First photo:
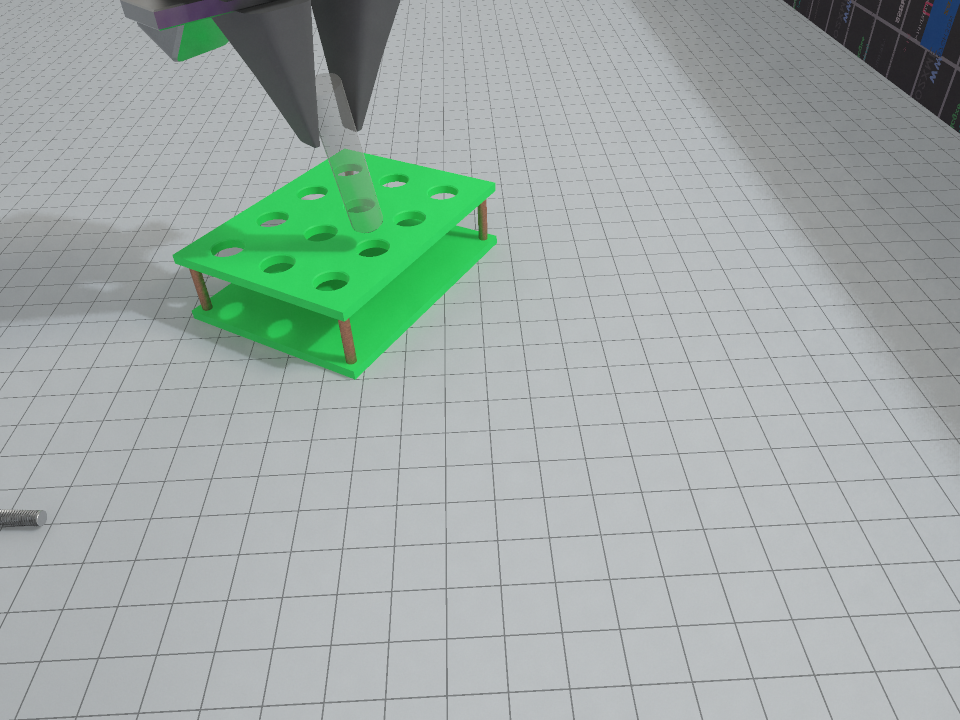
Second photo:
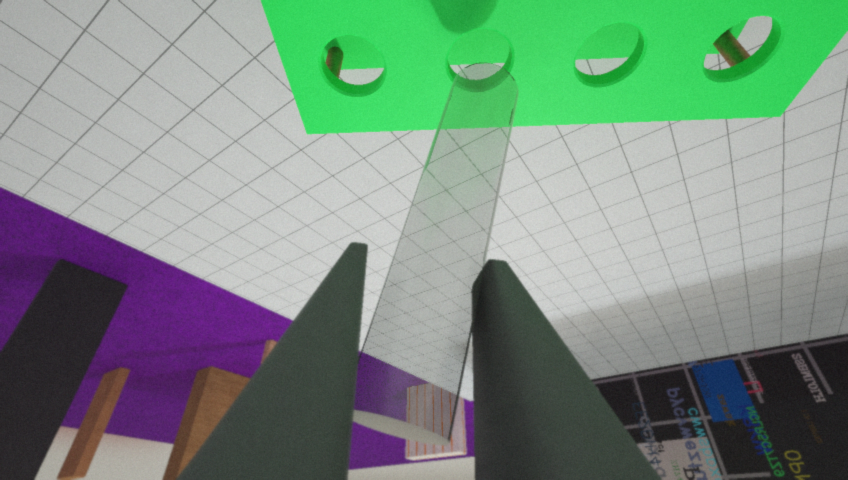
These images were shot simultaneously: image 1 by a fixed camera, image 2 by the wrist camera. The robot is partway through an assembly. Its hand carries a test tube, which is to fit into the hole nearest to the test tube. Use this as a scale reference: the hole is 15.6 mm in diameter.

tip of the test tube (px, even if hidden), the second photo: (485,90)
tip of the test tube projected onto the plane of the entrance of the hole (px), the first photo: (371,246)

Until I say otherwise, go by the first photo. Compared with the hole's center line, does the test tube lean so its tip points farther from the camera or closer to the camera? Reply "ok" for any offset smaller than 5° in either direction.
farther

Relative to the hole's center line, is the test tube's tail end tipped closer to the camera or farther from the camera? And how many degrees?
12.4° closer

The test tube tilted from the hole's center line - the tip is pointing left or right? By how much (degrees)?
7.6° right

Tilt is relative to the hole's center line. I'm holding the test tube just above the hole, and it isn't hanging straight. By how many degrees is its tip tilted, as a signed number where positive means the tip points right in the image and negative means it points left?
7.6°
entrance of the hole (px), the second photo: (479,62)

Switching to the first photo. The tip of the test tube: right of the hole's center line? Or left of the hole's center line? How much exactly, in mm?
0 mm
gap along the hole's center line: 13 mm
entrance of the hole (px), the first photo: (372,247)
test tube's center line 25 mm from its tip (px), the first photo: (353,180)
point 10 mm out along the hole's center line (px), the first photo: (369,228)
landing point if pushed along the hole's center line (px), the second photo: (480,59)
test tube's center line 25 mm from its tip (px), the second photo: (463,171)
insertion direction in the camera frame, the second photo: [0.00, -0.81, 0.59]
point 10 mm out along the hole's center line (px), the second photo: (483,86)
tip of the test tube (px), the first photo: (367,222)
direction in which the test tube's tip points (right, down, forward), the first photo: [0.12, 0.59, 0.79]
